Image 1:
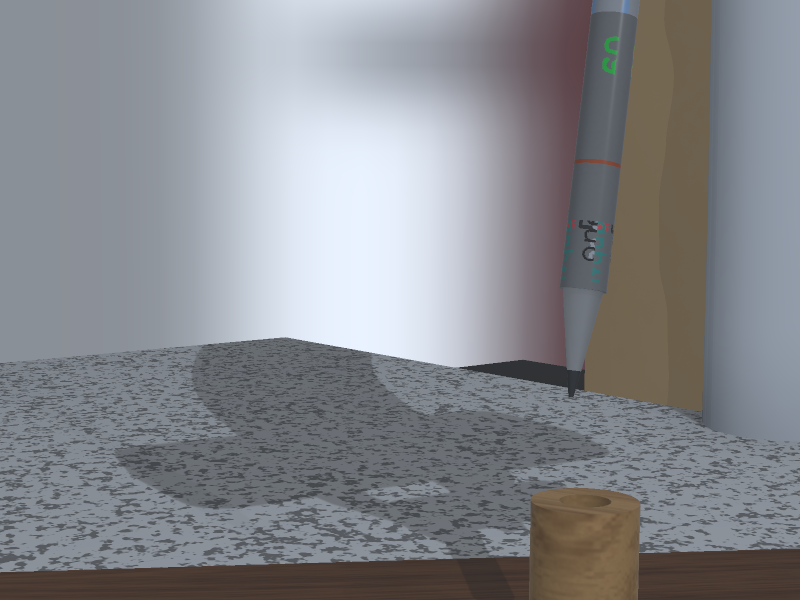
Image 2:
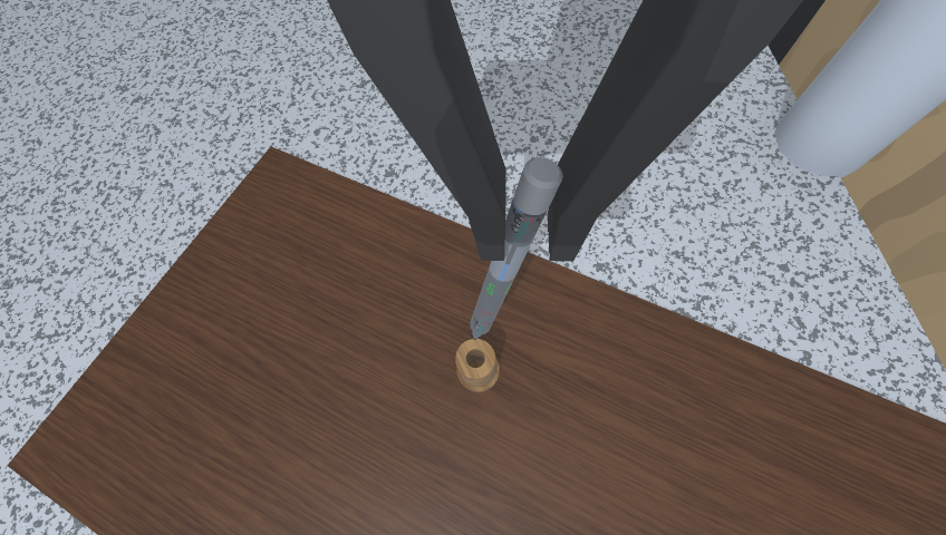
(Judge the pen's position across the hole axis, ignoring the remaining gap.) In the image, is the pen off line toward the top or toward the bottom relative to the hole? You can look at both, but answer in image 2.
Toward the top

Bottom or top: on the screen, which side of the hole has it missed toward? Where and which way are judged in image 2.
top

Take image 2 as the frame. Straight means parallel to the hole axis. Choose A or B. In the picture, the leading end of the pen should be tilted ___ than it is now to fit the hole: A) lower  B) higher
B

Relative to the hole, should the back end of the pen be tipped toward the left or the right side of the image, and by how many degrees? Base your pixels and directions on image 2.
Toward the left side, 10 degrees

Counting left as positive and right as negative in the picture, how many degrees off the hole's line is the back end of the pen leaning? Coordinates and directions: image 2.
-10°
